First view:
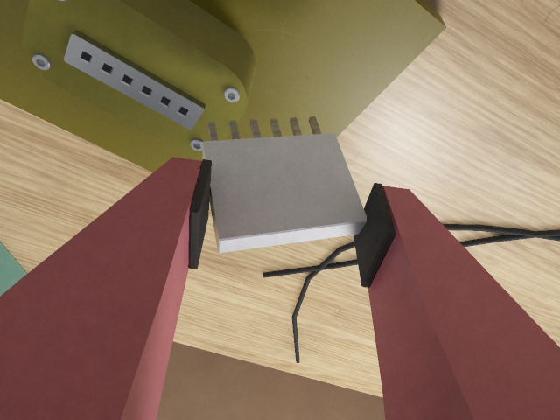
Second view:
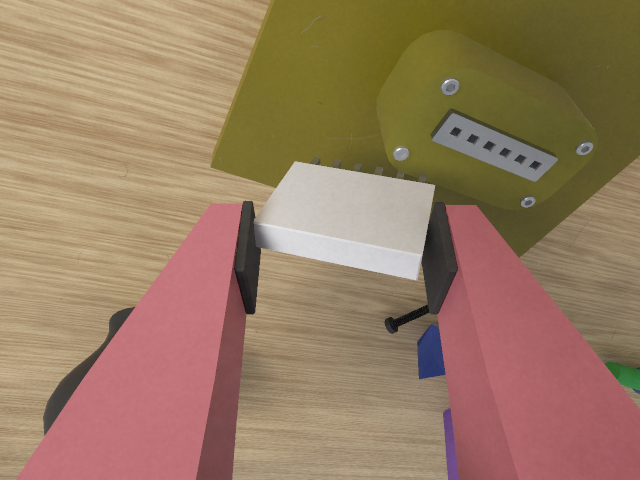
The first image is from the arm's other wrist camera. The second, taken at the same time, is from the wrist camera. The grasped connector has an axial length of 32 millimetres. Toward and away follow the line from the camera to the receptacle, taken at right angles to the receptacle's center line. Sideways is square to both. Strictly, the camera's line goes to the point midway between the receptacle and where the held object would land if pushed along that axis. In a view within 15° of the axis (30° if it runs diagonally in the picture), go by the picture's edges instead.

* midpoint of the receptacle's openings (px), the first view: [136, 85]
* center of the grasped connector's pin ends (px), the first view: [263, 121]
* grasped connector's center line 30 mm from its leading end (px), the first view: [292, 227]
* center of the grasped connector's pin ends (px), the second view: [369, 168]
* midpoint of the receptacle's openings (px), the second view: [497, 149]
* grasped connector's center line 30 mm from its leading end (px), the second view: [336, 243]
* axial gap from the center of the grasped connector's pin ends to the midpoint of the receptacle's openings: 5.6 mm
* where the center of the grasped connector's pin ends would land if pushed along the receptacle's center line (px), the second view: [366, 153]
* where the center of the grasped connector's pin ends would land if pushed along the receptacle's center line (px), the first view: [265, 108]
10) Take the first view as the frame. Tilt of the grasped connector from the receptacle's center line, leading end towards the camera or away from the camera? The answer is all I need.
towards
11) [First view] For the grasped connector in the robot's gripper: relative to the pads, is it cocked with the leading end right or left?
left
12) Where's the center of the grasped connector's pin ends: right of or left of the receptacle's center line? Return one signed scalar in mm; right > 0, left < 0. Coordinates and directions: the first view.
+31.2
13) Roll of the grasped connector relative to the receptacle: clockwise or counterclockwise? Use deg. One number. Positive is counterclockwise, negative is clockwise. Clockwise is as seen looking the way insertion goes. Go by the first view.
+25
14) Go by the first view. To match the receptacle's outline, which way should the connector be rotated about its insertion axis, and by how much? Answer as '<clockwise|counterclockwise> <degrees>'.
clockwise 25
